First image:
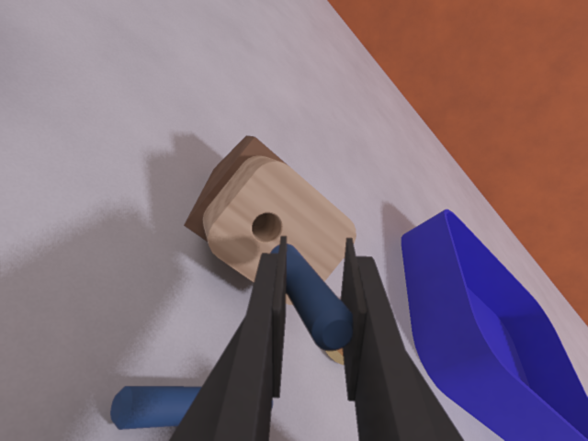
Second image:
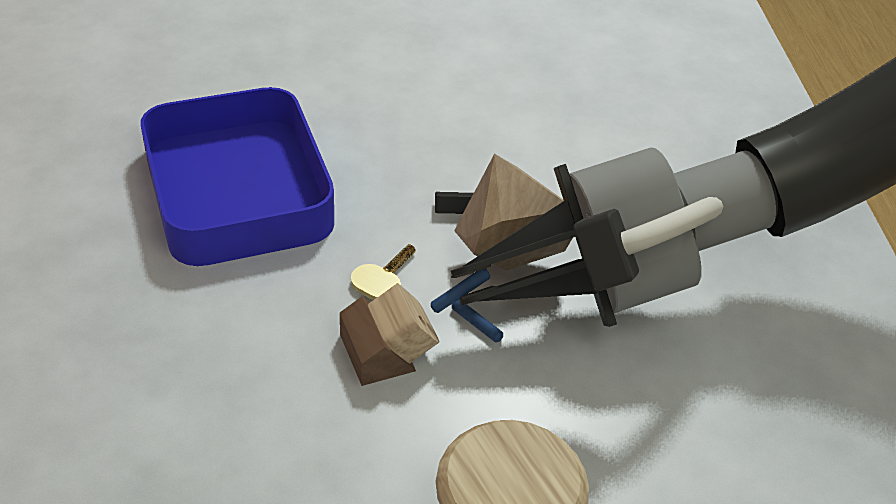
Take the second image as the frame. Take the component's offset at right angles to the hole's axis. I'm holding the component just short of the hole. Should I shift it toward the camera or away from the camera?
I should shift it toward the camera.
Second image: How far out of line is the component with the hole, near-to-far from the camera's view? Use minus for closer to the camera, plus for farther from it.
+6.1 mm
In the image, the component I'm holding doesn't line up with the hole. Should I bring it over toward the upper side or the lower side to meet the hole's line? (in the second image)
lower
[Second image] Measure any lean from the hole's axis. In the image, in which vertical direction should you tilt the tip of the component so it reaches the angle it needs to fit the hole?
Down
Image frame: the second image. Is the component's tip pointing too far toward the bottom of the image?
No
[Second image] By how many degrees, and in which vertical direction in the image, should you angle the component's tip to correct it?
1.8° down
